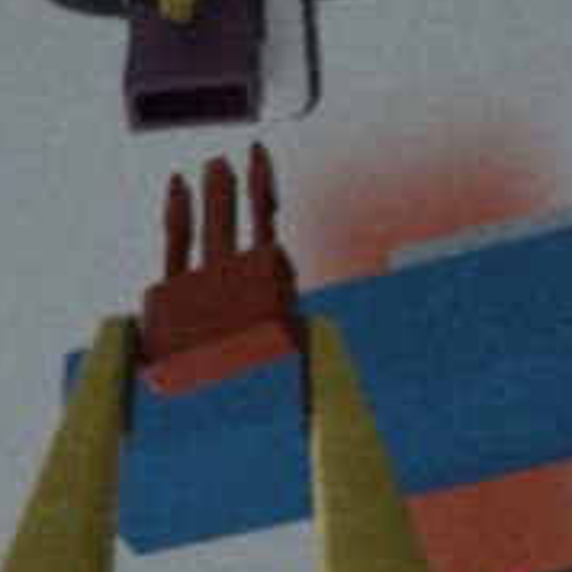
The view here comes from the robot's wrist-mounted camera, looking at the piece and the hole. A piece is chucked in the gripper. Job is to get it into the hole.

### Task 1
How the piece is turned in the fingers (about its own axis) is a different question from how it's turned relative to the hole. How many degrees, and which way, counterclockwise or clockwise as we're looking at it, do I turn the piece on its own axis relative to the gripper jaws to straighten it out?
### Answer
27 degrees clockwise
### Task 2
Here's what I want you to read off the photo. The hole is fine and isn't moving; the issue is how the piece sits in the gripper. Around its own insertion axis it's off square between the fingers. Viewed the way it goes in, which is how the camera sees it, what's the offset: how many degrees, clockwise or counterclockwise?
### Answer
27 degrees counterclockwise
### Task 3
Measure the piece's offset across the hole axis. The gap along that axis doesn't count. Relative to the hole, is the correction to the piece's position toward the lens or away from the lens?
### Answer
Toward the lens
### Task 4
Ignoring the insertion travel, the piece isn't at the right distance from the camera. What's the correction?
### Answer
Bring it closer to the camera.
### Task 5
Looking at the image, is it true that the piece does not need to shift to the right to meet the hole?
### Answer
Yes
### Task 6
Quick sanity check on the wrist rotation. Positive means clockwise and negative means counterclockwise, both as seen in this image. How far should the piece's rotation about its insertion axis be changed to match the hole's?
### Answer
20°
